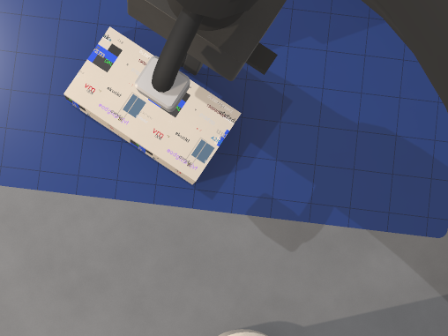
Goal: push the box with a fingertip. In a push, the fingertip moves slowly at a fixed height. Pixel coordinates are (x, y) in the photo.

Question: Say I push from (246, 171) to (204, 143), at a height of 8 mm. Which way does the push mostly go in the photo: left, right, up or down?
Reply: left

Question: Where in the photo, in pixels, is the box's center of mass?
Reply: (151, 107)

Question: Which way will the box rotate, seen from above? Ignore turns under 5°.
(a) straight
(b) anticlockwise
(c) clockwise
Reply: a
